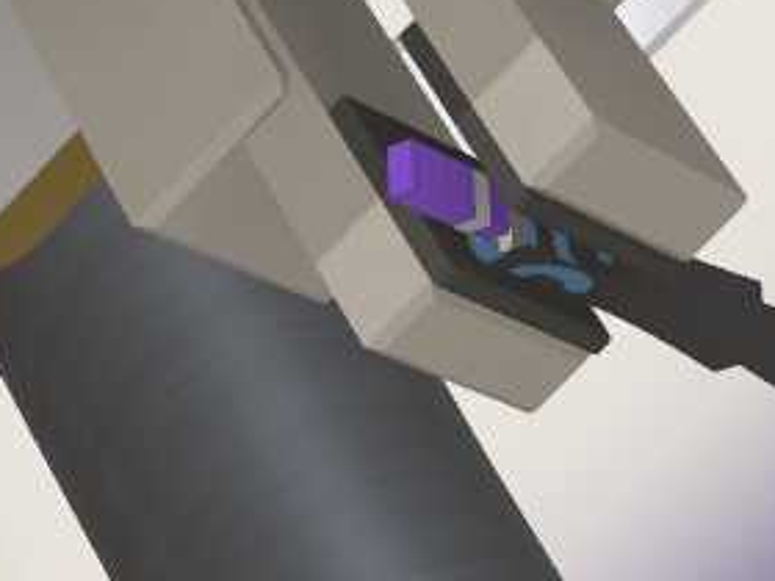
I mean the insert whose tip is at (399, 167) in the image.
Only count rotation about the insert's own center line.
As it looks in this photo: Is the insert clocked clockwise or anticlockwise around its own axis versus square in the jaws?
clockwise

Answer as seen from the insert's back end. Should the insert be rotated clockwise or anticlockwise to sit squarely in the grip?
clockwise

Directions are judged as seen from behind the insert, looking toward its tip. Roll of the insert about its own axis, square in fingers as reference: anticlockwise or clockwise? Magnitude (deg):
28 deg anticlockwise
